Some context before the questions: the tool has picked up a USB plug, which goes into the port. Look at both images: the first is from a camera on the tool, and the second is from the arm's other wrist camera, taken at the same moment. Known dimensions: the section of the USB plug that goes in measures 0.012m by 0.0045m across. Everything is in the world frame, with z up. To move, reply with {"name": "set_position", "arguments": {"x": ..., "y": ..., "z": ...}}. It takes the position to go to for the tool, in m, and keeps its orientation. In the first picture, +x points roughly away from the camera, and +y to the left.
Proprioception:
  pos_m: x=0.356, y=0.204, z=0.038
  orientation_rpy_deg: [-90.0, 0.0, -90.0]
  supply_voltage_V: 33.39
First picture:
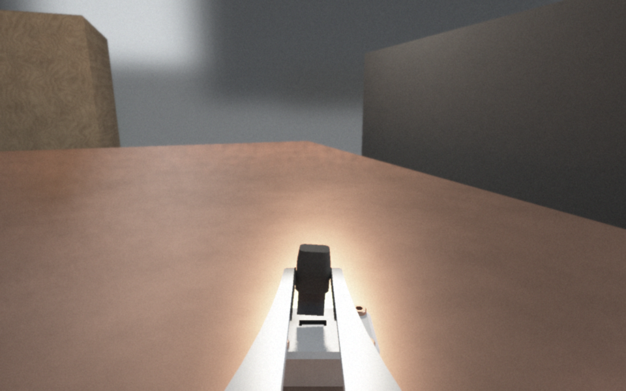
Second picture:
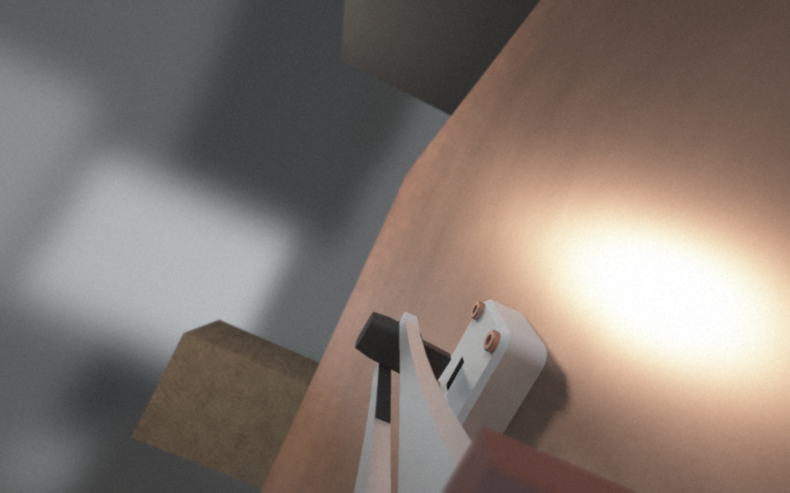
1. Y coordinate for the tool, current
0.204 m
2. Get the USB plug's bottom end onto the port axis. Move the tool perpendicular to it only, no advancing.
{"name": "set_position", "arguments": {"x": 0.355, "y": 0.203, "z": 0.038}}
